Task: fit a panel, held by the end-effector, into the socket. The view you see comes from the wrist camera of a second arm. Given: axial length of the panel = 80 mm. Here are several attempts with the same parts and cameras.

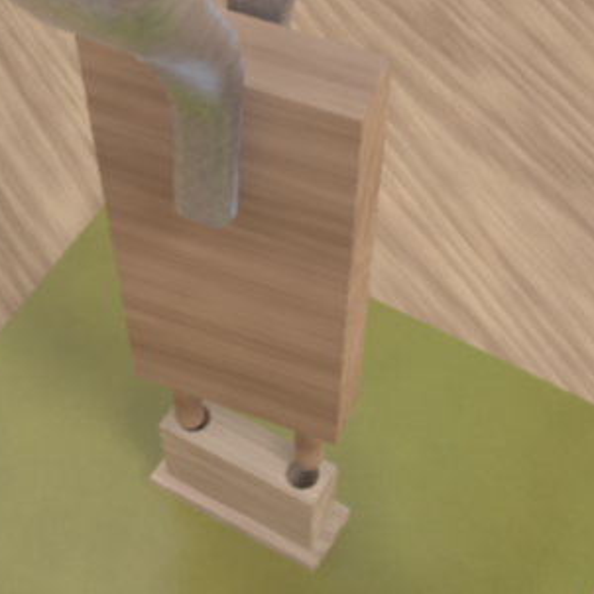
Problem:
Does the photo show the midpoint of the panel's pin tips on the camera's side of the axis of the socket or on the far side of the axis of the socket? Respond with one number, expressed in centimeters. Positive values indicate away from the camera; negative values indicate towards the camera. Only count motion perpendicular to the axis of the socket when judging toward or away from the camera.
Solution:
0.0
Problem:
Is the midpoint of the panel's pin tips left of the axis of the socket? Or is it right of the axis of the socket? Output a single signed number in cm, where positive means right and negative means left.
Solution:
0.0
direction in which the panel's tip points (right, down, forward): [0.00, 0.48, 0.88]

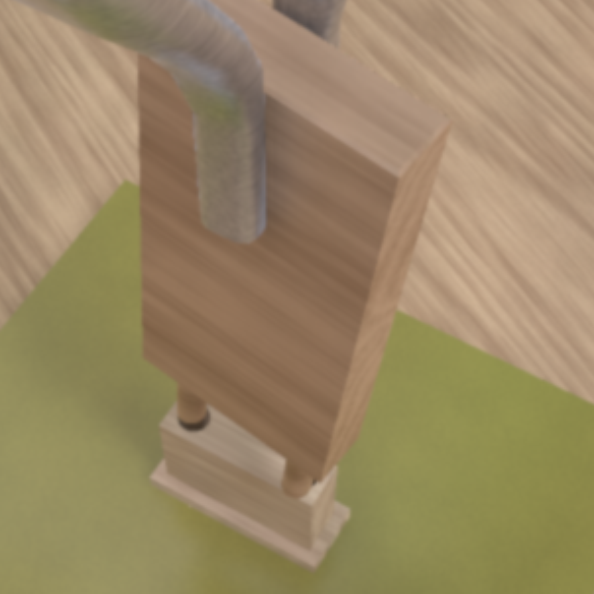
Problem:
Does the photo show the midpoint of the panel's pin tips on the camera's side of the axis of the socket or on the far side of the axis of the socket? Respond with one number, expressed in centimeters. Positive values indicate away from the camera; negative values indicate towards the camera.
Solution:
-0.4
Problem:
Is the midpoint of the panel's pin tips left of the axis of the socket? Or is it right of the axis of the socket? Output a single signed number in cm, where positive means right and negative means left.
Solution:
-0.1
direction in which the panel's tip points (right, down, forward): [-0.08, 0.45, 0.89]

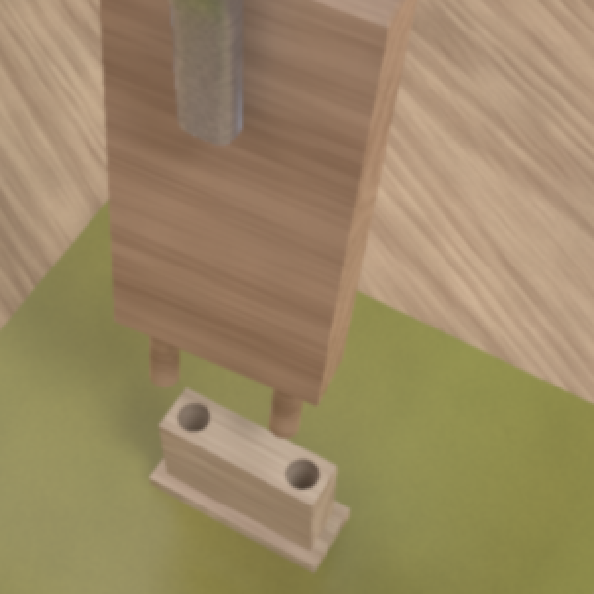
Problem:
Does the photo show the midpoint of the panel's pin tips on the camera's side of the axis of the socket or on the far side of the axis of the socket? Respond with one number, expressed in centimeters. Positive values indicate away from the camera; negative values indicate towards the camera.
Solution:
+0.2
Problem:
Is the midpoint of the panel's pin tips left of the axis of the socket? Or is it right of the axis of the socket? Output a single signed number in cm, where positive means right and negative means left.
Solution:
-0.3
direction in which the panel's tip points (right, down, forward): [-0.07, 0.52, 0.85]
